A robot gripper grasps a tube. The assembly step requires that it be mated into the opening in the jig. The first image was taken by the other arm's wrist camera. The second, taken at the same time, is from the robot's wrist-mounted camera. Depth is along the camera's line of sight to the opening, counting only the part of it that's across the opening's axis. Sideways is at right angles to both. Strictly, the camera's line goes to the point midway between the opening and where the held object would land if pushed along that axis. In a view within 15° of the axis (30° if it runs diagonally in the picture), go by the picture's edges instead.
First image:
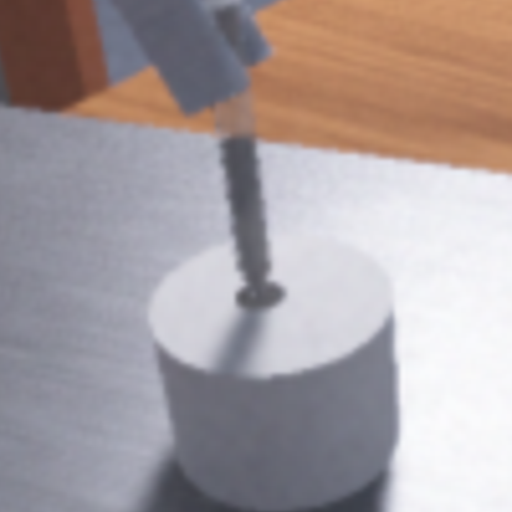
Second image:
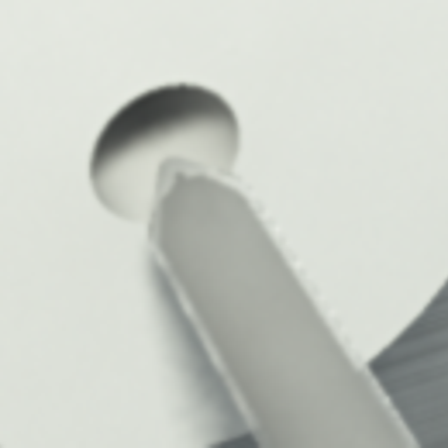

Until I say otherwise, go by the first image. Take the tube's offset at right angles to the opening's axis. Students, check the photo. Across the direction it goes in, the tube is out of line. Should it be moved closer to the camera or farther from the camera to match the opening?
Farther
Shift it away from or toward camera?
Away
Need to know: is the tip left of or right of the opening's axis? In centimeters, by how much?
0.0 cm
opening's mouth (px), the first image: (260, 295)
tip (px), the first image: (259, 298)
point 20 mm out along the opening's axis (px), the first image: (250, 217)
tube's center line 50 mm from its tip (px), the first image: (230, 89)
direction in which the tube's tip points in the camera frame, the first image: [0.09, 0.82, 0.57]
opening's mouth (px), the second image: (166, 153)
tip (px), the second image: (171, 168)
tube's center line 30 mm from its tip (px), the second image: (321, 418)
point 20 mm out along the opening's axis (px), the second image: (259, 309)
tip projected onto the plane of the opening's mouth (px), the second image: (170, 167)
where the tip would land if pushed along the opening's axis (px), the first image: (259, 298)
